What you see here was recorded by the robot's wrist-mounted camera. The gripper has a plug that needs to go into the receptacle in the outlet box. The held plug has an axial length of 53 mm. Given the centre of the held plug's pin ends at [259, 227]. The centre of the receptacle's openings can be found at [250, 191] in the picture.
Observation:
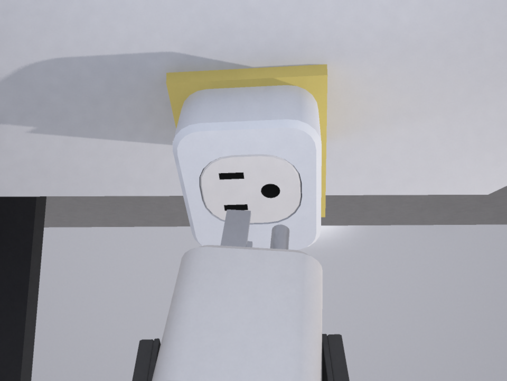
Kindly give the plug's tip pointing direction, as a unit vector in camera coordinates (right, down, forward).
[0.10, -0.71, 0.70]
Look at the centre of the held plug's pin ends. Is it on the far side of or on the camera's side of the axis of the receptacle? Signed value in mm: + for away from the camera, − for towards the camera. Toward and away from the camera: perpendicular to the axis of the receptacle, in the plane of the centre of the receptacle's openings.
-2.2
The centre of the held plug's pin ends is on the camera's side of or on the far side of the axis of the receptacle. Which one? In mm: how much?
2.2 mm to the camera's side
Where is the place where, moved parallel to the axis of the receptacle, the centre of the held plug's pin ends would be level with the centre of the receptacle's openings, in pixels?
[261, 186]
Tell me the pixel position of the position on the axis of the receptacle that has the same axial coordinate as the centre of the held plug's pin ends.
[248, 232]
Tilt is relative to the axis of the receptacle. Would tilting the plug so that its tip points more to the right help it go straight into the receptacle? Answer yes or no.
no
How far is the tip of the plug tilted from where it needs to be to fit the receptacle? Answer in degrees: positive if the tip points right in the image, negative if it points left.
+3°
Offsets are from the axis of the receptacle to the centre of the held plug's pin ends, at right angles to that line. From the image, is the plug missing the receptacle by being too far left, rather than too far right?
No
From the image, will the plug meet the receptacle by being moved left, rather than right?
Yes
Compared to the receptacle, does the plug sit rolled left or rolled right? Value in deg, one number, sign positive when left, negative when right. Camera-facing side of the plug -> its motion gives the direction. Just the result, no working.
-3
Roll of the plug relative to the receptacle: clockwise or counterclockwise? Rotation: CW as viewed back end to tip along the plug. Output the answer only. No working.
Clockwise
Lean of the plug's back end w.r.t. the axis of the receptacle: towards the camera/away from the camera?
Away
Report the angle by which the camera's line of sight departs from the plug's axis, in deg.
50
